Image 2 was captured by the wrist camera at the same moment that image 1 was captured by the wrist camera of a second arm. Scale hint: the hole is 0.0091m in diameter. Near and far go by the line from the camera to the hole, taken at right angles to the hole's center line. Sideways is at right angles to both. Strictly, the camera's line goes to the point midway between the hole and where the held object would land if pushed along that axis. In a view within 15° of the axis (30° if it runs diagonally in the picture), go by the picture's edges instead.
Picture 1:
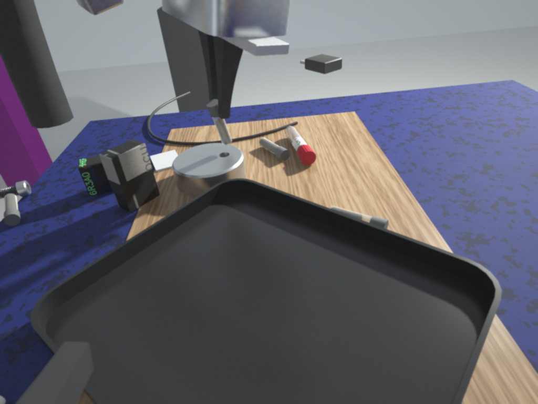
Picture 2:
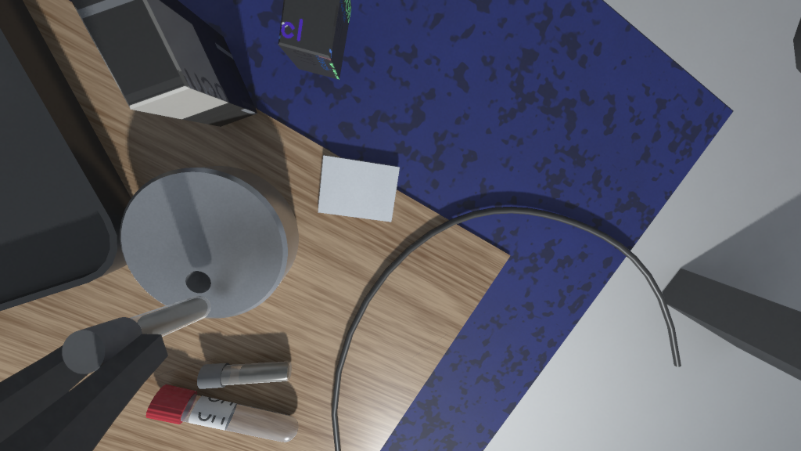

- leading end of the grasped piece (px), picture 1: (227, 142)
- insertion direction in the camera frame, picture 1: [0.08, 0.82, 0.56]
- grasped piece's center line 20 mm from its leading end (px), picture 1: (219, 122)
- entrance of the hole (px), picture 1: (224, 154)
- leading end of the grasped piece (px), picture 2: (200, 306)

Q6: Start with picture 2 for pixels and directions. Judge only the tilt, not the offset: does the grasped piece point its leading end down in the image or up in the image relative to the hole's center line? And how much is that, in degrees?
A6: 15° down

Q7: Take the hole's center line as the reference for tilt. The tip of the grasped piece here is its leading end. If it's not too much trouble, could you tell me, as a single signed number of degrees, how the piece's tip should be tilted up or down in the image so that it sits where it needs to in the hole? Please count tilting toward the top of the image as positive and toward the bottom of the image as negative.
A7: +15°
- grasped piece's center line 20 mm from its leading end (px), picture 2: (152, 325)
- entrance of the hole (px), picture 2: (198, 282)
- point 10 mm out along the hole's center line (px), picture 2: (181, 294)
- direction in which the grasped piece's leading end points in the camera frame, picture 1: [0.21, 0.66, 0.72]
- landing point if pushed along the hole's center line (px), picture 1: (228, 150)
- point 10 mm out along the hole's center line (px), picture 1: (222, 143)
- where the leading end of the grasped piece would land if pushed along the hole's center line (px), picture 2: (211, 297)

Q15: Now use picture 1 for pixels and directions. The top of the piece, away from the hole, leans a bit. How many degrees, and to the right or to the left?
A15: 10° to the left

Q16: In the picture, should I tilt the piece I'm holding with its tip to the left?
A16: Yes
